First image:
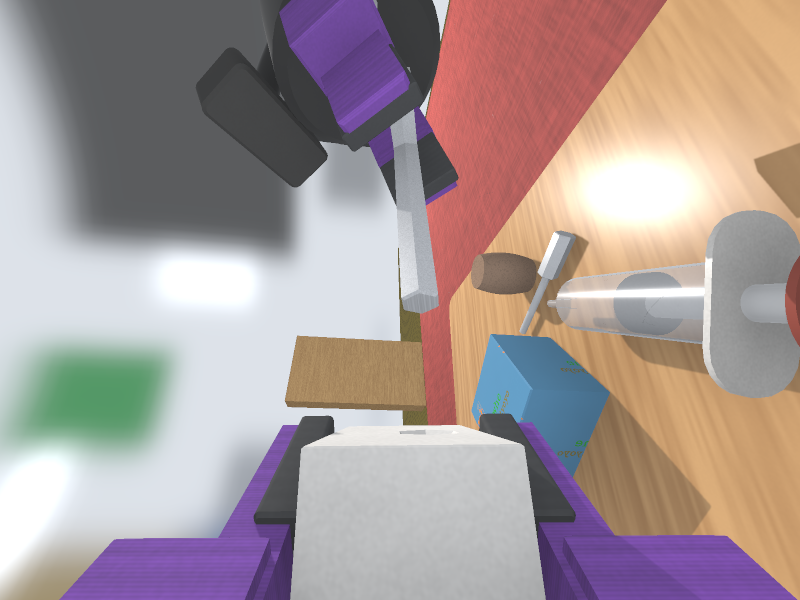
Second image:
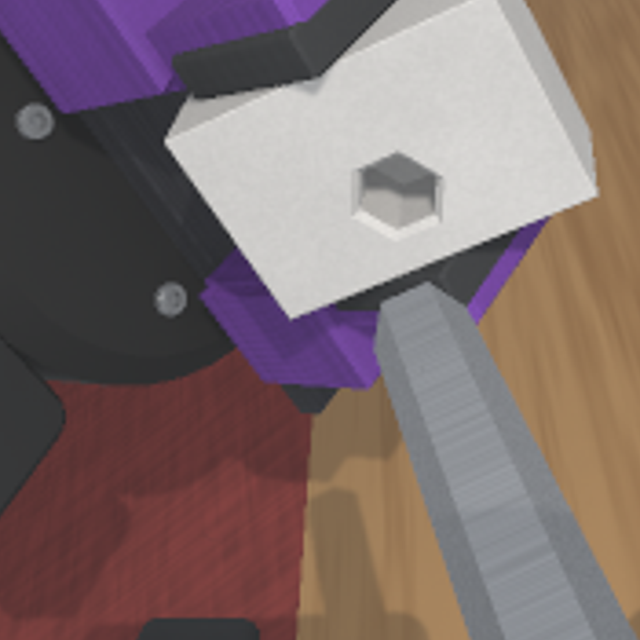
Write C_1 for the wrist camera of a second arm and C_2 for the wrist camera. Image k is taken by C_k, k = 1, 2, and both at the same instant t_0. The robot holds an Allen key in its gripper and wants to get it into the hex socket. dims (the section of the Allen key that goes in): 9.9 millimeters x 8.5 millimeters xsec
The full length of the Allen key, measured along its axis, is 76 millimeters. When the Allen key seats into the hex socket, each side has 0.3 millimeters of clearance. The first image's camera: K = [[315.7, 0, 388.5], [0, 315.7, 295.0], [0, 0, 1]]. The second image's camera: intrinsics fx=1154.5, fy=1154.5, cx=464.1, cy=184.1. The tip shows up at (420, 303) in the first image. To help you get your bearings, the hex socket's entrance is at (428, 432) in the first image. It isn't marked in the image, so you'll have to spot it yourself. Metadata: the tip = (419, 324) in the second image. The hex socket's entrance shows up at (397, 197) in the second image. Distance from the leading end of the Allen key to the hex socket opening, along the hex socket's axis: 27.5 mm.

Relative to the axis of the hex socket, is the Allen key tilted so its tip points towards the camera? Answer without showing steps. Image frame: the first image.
yes

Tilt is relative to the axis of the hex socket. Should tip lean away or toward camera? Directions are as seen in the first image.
away

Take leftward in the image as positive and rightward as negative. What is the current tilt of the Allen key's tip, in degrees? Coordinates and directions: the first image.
-2°

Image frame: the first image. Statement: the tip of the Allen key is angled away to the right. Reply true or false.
true

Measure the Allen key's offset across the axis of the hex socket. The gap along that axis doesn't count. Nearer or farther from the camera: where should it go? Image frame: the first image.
nearer

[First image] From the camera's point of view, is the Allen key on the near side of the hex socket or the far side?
The far side.

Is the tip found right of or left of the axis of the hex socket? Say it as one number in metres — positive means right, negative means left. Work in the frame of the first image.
-0.0003

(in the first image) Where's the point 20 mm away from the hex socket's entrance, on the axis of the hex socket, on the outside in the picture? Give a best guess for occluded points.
(423, 330)

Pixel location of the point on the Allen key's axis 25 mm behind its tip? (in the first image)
(413, 232)

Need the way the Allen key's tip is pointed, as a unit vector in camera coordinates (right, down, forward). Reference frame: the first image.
[0.02, 0.80, -0.60]

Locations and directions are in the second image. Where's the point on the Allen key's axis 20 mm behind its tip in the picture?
(466, 438)

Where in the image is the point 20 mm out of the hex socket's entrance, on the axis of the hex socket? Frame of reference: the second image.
(380, 296)

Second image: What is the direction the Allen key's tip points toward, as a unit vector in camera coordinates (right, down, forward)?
[-0.23, -0.36, 0.90]

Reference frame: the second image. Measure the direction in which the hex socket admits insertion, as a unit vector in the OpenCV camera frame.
[0.04, -0.51, 0.86]

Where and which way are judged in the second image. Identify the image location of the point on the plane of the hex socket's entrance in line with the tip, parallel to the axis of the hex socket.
(435, 182)

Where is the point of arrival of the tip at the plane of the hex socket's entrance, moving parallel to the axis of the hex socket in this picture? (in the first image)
(426, 430)

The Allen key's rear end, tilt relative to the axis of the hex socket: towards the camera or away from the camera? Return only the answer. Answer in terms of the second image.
towards

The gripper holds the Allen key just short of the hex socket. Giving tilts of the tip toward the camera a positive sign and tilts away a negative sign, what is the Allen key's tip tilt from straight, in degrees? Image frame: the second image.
-11°
